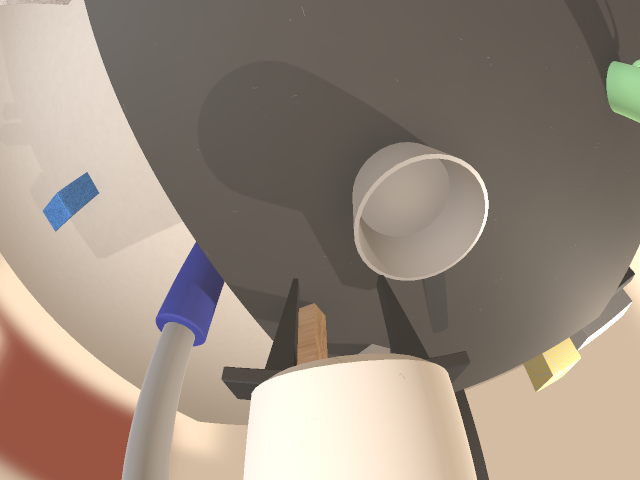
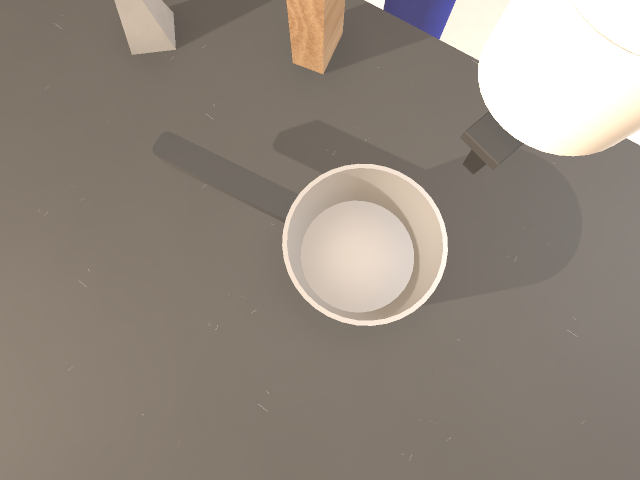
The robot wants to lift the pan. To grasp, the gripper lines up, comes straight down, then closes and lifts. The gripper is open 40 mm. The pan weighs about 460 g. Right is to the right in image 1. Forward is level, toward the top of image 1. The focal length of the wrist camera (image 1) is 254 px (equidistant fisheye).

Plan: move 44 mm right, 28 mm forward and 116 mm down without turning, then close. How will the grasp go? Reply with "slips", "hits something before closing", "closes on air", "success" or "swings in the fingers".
swings in the fingers
